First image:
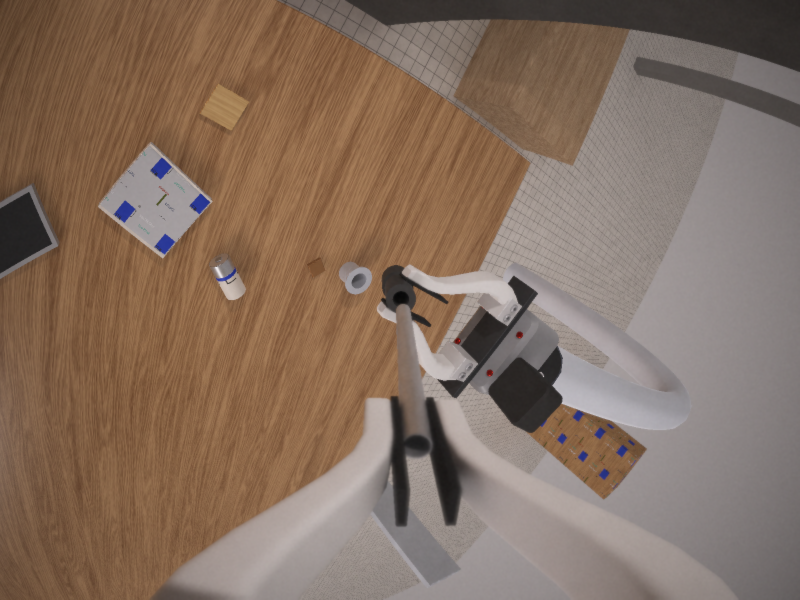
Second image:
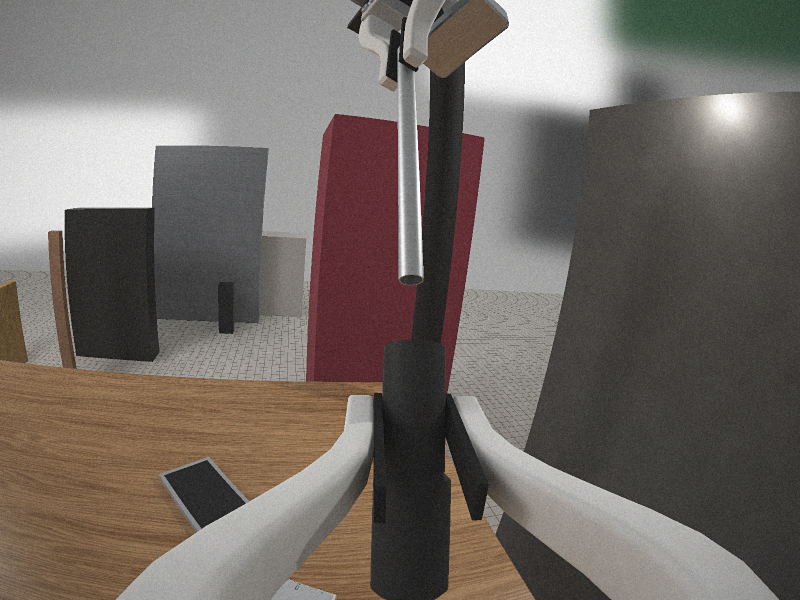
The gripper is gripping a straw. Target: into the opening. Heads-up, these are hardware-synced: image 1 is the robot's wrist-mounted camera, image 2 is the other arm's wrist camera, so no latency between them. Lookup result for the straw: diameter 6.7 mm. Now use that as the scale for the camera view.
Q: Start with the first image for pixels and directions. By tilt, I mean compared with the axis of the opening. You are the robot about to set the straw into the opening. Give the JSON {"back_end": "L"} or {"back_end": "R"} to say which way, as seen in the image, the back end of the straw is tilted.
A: {"back_end": "L"}
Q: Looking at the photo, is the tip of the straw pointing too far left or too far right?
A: It's pointing too far right.
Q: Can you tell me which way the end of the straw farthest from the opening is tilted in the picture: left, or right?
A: Left
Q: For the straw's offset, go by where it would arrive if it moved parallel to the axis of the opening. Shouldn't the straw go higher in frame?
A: Yes
